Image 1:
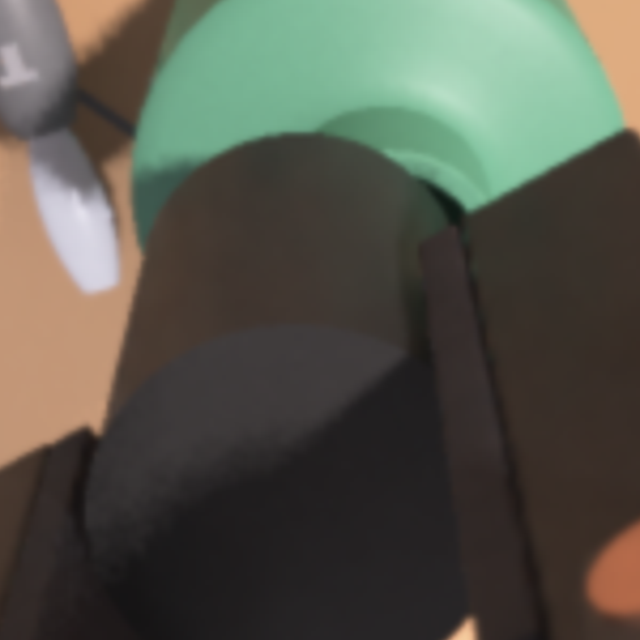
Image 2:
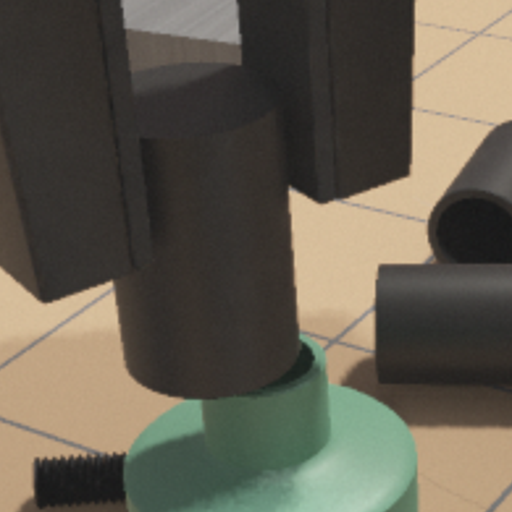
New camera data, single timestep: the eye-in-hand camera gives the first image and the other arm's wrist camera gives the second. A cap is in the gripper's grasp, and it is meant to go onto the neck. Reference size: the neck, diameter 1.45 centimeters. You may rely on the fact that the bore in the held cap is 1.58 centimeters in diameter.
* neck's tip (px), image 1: (388, 265)
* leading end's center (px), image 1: (301, 285)
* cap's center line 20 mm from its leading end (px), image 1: (298, 426)
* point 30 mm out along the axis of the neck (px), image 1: (410, 488)
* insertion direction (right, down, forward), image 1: [0.00, -0.39, 0.92]
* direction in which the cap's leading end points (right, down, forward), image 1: [0.00, -0.39, 0.92]
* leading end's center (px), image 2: (212, 353)
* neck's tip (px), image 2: (261, 360)
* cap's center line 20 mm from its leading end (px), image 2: (194, 189)
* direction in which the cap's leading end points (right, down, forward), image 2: [0.05, 0.83, 0.56]
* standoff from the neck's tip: 2 mm
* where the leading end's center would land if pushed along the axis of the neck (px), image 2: (213, 367)
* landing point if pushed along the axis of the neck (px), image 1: (301, 274)
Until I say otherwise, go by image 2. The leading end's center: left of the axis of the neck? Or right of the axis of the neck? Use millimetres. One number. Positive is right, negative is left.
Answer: -5
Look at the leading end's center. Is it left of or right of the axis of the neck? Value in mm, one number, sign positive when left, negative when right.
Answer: 5
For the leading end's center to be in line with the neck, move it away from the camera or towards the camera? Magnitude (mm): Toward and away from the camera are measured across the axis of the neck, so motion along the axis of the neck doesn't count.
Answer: 0 mm
